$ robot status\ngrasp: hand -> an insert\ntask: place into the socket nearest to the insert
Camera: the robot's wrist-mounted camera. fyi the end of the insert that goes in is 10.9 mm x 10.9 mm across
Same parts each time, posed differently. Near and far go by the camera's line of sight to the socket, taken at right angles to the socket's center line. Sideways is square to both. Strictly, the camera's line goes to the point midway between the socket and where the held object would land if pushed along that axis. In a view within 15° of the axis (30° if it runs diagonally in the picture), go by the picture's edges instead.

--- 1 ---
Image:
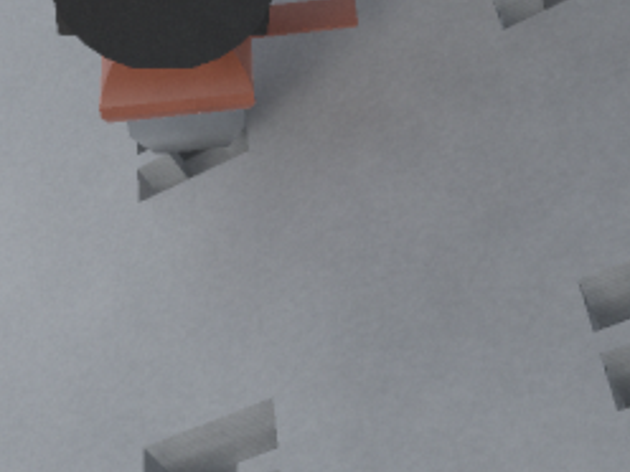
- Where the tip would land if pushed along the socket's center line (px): (200, 138)

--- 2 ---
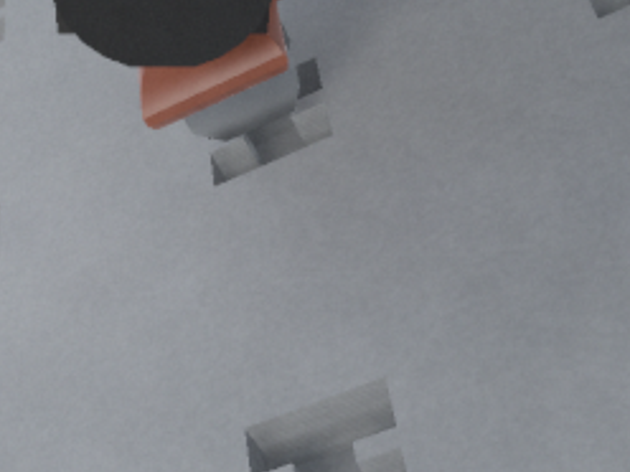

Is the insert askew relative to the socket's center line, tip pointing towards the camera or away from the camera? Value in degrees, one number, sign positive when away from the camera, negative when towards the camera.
0
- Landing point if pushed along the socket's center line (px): (266, 121)

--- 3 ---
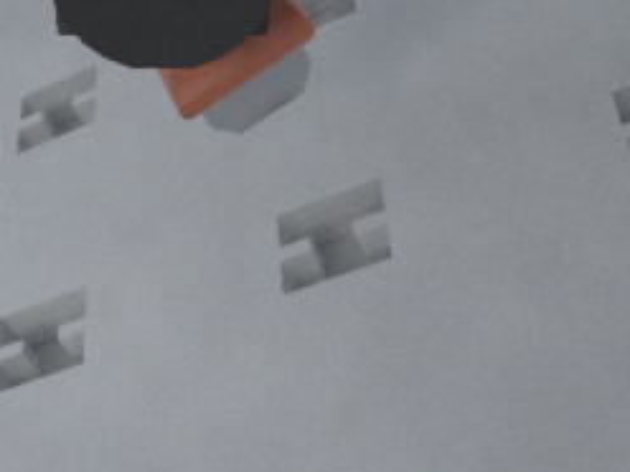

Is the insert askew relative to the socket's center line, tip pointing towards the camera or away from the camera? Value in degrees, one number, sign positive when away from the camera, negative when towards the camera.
+1
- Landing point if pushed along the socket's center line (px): (337, 233)

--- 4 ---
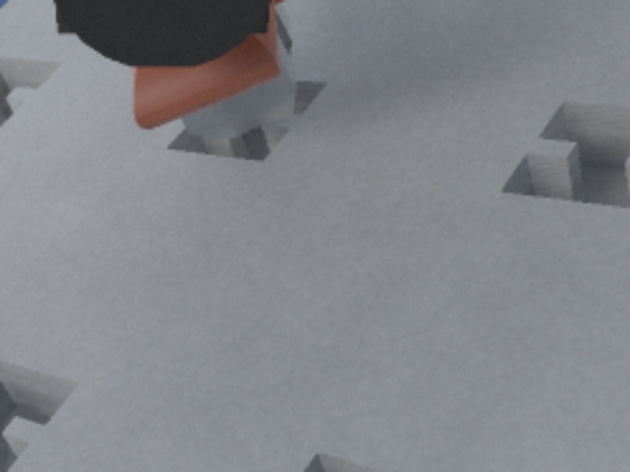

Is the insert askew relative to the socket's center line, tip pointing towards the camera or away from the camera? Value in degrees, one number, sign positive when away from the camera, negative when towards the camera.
+5
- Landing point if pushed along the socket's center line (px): (266, 131)

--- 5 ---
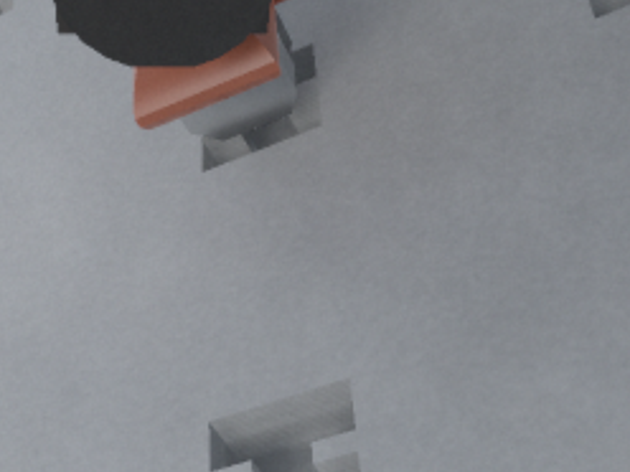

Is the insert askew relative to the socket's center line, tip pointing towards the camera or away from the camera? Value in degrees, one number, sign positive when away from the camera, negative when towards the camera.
0
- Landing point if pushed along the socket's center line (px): (258, 107)

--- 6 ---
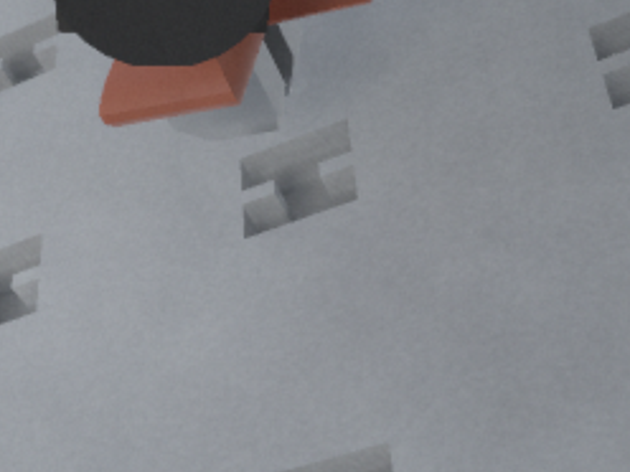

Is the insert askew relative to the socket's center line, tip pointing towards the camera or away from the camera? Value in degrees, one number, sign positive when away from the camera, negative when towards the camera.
-1
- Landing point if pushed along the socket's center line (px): (298, 192)

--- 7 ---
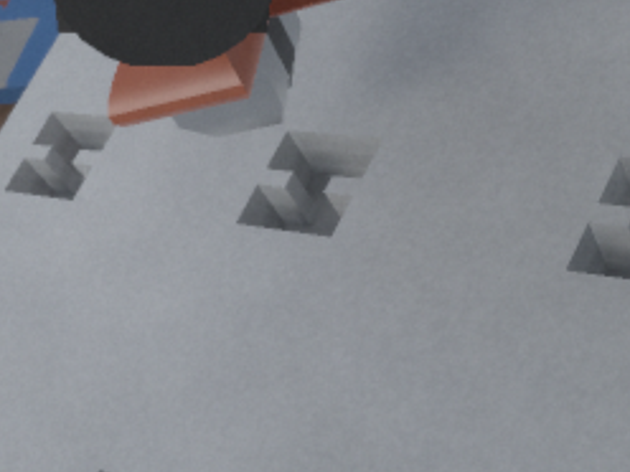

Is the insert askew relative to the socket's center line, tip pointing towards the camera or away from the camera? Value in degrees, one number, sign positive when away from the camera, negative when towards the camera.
-2
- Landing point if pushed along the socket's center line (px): (306, 180)

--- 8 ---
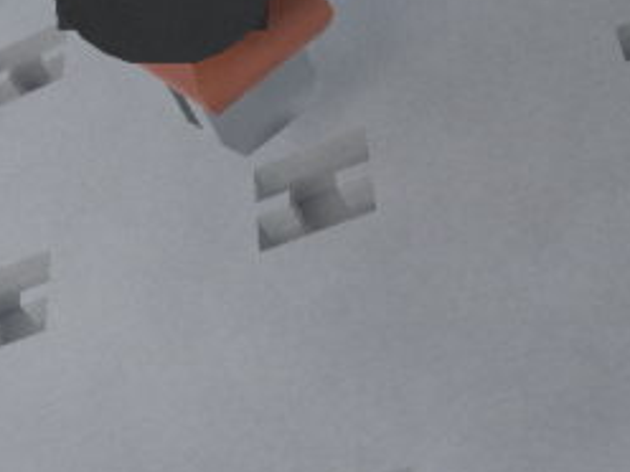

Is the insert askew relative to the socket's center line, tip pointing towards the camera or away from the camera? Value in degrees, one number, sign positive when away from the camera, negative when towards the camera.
-6
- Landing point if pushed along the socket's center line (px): (299, 192)
